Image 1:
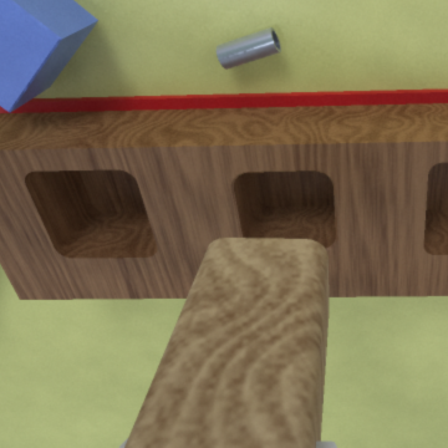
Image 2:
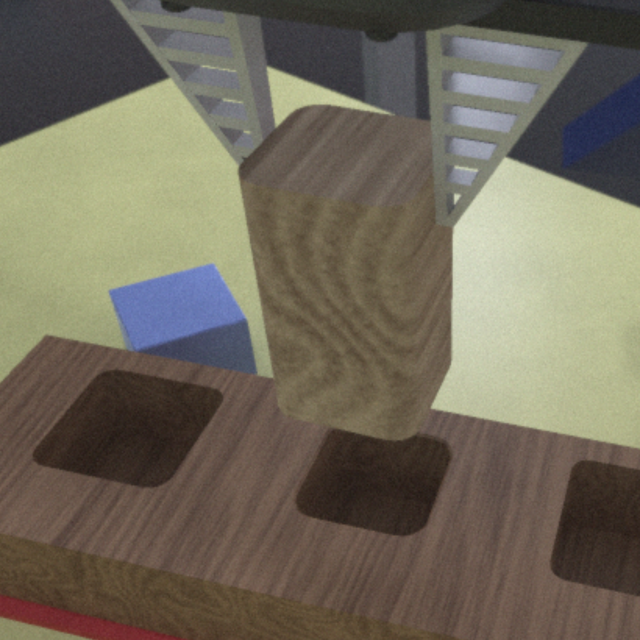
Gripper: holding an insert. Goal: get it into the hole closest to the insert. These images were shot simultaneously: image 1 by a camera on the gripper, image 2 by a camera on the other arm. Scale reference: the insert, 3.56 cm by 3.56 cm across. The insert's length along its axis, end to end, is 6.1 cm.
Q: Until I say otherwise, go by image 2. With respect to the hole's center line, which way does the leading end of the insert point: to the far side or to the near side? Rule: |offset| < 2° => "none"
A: none

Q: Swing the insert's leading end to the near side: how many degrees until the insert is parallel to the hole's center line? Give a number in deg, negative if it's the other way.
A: 0

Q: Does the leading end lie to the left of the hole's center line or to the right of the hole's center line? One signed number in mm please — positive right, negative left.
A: -0.2

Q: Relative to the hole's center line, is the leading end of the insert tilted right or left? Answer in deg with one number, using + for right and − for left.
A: 0

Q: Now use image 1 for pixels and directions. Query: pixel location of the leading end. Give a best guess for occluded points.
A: (270, 283)

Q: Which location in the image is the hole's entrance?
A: (286, 213)

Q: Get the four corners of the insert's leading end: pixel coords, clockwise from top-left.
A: (203, 237), (327, 239), (329, 324), (220, 322)

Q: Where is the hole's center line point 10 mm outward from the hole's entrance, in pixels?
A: (282, 231)

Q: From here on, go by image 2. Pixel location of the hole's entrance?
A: (375, 474)

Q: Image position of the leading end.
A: (367, 380)

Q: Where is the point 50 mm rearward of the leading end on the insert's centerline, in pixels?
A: (353, 199)

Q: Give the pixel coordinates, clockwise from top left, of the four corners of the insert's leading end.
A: (328, 323), (457, 350), (412, 445), (268, 413)

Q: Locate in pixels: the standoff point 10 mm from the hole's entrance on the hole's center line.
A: (373, 449)

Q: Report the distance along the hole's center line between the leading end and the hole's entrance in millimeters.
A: 34.5 mm

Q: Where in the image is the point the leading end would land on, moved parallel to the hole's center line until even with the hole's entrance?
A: (374, 475)

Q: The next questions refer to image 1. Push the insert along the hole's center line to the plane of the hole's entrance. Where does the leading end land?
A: (285, 214)
